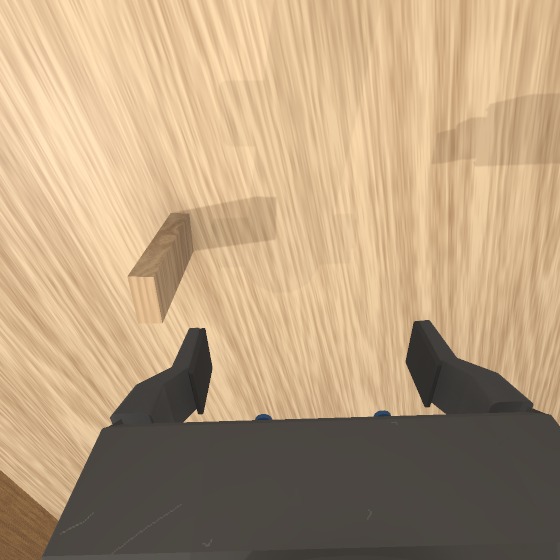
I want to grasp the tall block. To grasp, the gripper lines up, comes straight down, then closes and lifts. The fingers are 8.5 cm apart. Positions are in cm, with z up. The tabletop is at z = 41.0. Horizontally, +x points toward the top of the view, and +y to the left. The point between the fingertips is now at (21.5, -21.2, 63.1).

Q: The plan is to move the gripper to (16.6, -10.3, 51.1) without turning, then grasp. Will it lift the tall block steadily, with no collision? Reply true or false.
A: true
